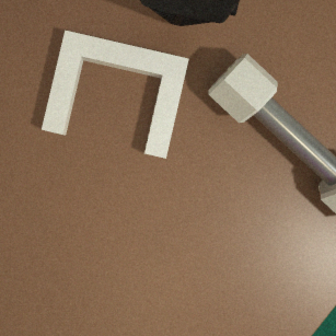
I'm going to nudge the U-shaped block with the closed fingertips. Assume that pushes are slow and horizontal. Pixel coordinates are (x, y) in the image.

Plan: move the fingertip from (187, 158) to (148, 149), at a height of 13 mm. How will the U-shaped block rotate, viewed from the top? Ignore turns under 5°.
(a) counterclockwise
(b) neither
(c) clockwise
c

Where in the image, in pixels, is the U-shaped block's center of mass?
(118, 84)

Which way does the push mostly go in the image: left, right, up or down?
left
